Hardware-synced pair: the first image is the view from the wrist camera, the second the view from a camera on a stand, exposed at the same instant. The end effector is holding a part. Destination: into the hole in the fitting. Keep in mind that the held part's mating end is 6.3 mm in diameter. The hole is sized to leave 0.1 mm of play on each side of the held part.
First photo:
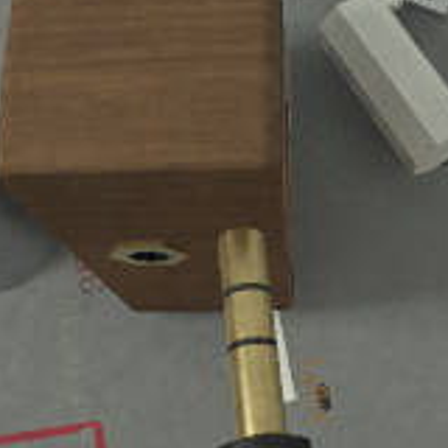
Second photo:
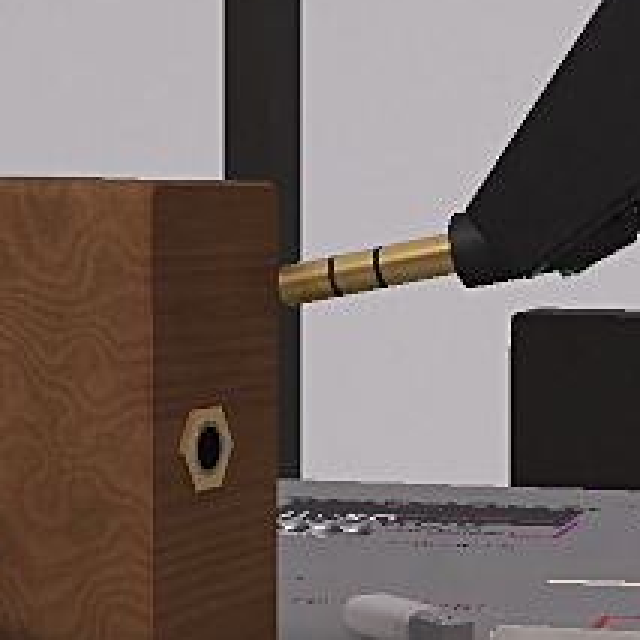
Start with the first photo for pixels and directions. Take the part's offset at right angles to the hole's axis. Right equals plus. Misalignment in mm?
14 mm
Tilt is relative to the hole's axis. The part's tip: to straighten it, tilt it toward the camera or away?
Toward, by 13°.
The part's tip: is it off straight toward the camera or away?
Away, by 13°.
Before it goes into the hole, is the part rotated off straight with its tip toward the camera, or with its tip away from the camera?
It's rotated with its tip away from the camera.
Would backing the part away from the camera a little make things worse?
No
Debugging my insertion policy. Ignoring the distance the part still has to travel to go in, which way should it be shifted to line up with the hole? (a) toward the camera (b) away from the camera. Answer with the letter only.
b
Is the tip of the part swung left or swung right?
It's swung left.
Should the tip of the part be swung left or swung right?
It should be swung right.
